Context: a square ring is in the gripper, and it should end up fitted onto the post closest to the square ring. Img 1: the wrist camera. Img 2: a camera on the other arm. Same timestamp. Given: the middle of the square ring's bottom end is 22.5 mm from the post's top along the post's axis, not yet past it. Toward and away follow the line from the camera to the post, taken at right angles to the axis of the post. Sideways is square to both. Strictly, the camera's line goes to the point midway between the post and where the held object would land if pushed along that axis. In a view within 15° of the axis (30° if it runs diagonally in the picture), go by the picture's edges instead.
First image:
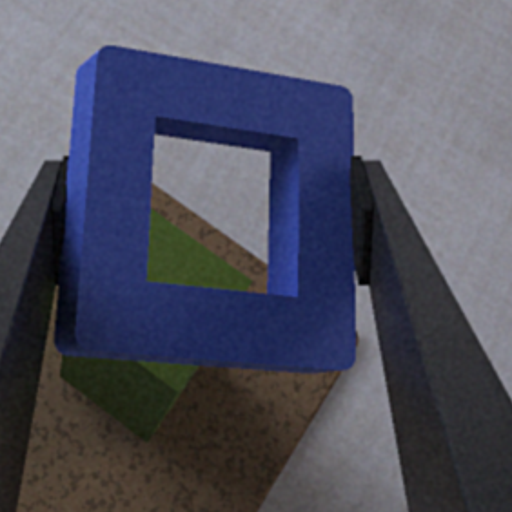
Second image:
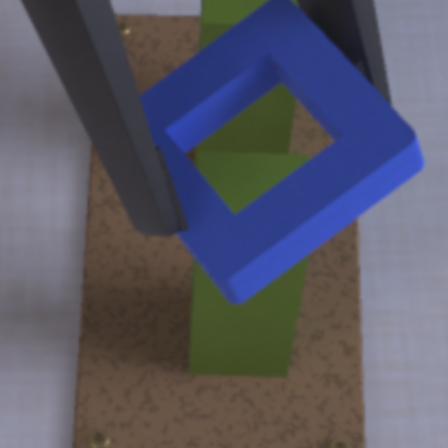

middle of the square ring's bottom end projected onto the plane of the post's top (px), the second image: [257, 228]
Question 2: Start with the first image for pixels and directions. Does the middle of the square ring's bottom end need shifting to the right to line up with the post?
no
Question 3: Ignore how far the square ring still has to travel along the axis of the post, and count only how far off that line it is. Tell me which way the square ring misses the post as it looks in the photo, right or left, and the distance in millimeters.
Right, 1 millimeter
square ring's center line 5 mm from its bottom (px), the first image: [213, 211]
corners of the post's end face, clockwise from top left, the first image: [146, 205], [252, 280], [177, 392], [67, 309]
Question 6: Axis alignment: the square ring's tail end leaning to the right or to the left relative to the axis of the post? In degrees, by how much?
18° right
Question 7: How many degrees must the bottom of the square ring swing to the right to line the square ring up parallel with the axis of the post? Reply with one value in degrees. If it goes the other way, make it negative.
18
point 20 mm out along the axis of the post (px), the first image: [175, 259]
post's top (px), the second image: [253, 199]
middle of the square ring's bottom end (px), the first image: [199, 217]
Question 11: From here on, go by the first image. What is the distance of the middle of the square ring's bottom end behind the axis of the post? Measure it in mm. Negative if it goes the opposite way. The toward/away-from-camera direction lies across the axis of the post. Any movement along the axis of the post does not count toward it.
6
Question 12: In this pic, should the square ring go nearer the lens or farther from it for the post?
Nearer
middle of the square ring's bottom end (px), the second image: [265, 159]
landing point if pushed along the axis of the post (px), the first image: [181, 260]
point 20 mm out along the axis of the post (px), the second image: [261, 137]
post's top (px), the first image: [161, 295]
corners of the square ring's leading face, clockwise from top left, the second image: [113, 154], [294, 20], [429, 165], [234, 309]
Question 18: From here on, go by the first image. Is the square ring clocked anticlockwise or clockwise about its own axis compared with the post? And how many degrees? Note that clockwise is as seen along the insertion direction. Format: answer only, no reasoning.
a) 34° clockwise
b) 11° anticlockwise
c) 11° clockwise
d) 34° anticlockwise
d
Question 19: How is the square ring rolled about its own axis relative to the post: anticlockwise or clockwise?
anticlockwise
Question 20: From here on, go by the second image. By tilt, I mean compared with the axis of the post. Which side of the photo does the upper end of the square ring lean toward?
The left.
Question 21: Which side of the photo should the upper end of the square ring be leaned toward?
The right.
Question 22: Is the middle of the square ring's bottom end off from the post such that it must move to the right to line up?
no
